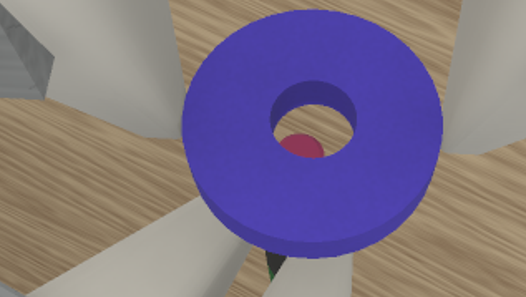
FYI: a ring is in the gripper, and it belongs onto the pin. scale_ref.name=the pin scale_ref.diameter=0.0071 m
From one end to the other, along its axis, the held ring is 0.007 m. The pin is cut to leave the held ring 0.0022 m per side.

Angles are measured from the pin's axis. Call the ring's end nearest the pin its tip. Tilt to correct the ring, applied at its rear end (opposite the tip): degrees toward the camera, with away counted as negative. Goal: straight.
-2°
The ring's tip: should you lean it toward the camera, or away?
toward
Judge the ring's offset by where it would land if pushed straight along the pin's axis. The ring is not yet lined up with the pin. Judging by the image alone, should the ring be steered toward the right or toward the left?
Toward the left
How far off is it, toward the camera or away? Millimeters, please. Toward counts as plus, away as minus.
-0.6 mm
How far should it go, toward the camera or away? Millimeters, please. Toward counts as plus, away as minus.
+0.6 mm
